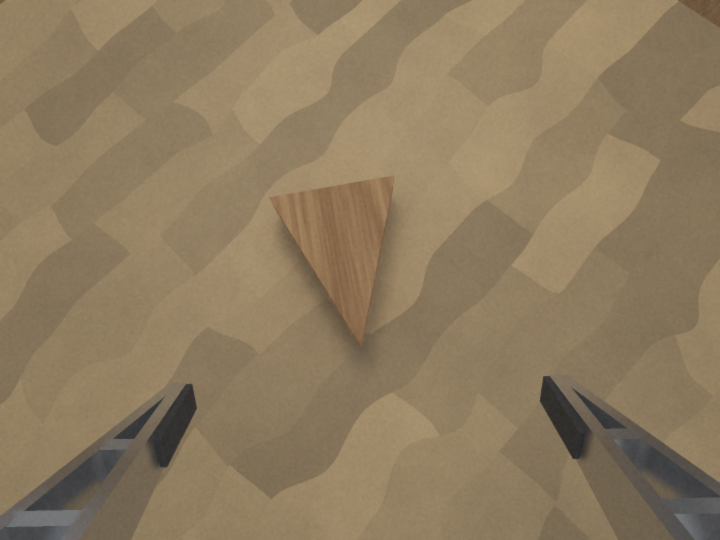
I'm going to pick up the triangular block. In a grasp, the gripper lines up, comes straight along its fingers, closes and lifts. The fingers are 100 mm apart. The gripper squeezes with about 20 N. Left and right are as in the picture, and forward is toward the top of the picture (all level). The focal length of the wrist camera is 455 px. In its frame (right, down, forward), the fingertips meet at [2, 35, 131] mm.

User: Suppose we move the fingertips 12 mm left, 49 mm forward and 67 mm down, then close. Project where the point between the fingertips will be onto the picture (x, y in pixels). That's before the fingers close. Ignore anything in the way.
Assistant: [340, 276]

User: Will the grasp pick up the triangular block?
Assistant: No.

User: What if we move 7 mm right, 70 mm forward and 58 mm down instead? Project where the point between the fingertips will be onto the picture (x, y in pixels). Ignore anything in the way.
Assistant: [381, 227]

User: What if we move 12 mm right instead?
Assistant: [408, 391]
